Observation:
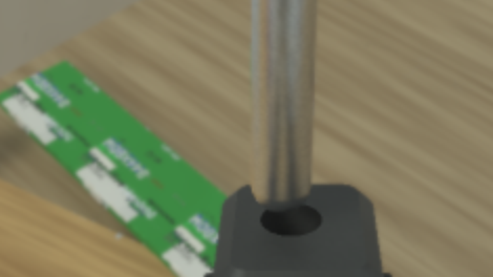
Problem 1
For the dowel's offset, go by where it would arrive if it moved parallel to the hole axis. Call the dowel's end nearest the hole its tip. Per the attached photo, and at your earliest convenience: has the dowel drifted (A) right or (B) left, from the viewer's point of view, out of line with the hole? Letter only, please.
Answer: B
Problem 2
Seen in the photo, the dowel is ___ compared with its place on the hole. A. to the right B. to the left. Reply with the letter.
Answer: B
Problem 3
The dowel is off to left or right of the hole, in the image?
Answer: Left
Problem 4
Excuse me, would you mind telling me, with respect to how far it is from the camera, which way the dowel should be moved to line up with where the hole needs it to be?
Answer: Farther from the camera
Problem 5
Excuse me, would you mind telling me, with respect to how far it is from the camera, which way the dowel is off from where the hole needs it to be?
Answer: Too near the camera
